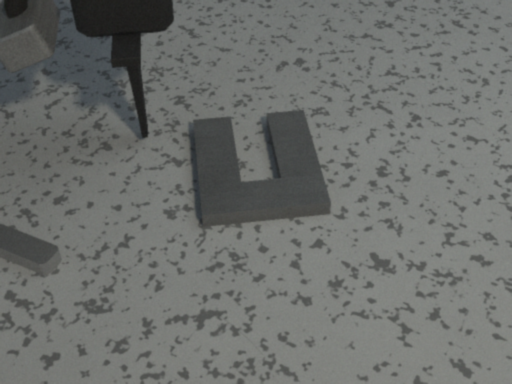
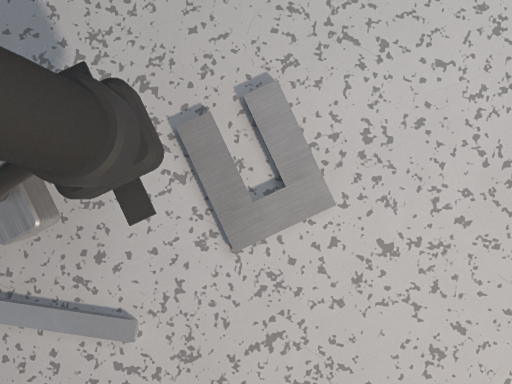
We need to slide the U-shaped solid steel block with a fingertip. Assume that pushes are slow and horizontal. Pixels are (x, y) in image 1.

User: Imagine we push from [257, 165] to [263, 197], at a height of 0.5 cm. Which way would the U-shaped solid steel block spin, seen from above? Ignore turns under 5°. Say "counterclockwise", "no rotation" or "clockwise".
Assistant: no rotation
